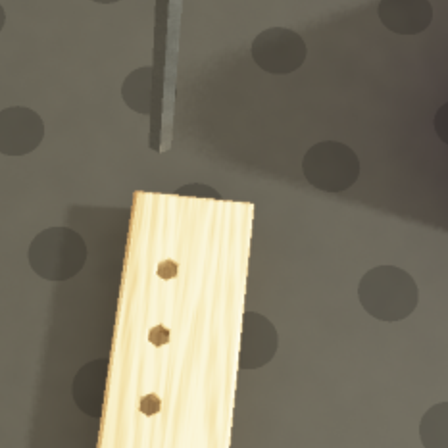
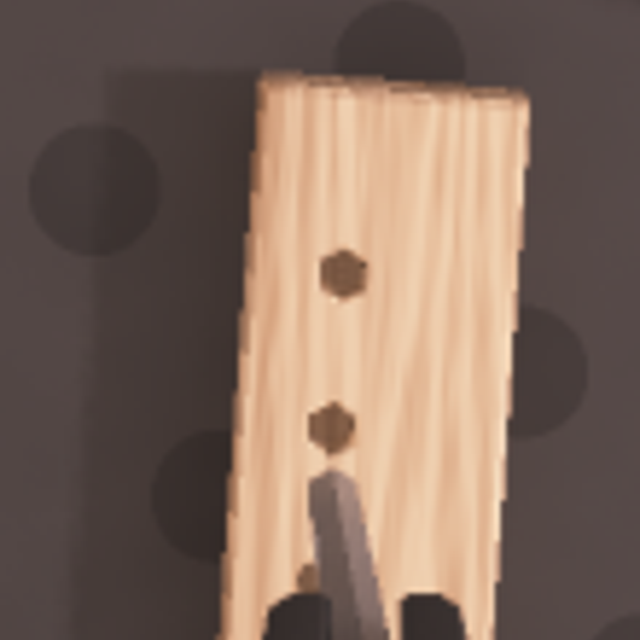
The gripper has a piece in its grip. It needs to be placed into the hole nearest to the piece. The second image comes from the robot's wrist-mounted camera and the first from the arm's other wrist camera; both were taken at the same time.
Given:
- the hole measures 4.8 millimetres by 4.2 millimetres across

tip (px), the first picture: (160, 143)
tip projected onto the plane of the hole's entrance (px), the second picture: (335, 322)
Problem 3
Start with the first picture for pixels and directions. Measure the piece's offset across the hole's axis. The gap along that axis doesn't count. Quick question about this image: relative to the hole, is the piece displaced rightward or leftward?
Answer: It's displaced leftward.
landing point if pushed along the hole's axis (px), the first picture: (162, 289)
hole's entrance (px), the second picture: (342, 275)
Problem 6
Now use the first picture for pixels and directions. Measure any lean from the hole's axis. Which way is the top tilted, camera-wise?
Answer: Away from the camera.
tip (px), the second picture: (331, 493)
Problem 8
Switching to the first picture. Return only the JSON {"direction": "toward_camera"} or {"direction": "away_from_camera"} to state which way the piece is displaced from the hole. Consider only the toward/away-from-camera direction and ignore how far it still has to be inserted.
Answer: {"direction": "toward_camera"}
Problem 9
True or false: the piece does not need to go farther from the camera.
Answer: False
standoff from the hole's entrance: 63 mm
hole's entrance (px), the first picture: (166, 269)
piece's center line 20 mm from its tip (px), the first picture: (164, 69)
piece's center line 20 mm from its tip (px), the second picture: (341, 548)
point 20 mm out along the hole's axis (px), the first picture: (166, 229)
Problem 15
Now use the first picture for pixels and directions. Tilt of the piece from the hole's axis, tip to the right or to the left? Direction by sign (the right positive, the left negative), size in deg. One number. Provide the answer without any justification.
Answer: -2.3
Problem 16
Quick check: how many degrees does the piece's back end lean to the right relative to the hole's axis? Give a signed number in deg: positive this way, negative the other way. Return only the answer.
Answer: 2.3
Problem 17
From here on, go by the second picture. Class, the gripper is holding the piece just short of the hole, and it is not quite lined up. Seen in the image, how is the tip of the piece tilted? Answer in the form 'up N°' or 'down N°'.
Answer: down 3.9°
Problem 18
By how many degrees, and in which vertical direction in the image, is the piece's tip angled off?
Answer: 3.9° down
